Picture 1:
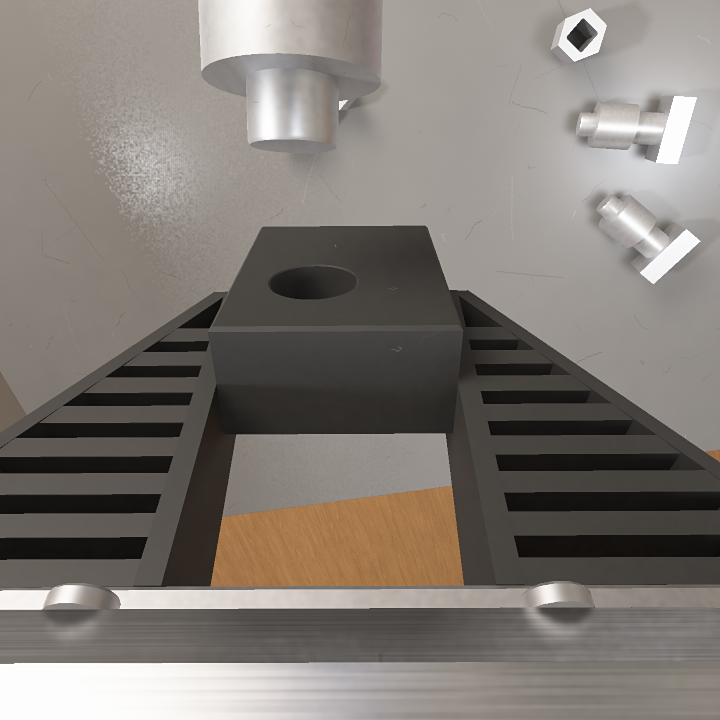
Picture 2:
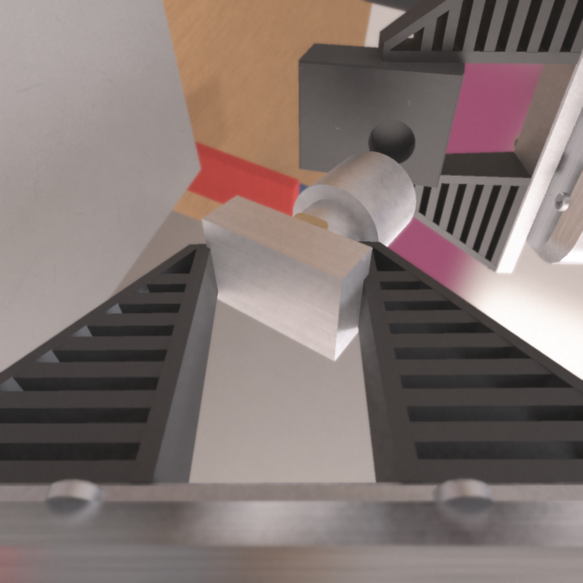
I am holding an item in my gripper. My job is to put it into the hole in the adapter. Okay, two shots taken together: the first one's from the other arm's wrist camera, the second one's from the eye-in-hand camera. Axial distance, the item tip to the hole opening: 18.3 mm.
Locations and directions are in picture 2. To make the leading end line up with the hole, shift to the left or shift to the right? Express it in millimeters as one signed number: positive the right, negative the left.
-2
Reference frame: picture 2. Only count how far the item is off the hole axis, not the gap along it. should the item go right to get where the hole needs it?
no
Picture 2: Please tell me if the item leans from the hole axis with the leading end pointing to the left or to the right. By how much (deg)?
18 degrees right
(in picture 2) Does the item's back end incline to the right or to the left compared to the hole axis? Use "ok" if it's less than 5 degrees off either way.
Left
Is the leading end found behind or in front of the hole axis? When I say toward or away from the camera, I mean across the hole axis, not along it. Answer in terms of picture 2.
Behind
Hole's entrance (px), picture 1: [313, 280]
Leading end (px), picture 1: [293, 146]
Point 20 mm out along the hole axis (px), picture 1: [305, 129]
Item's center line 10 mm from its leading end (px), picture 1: [292, 56]
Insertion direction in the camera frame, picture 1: [0.01, 0.86, 0.51]
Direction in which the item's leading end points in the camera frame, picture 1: [-0.02, 0.98, 0.22]
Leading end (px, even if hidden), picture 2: [387, 182]
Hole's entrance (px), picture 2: [391, 143]
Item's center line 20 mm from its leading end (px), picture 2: [345, 220]
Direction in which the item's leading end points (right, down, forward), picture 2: [0.58, -0.56, 0.59]
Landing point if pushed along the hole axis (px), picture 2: [397, 149]
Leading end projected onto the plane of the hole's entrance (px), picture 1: [302, 286]
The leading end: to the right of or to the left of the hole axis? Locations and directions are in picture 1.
Left
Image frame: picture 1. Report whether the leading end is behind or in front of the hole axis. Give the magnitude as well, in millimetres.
2 mm in front
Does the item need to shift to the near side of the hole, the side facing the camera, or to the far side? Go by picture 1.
far
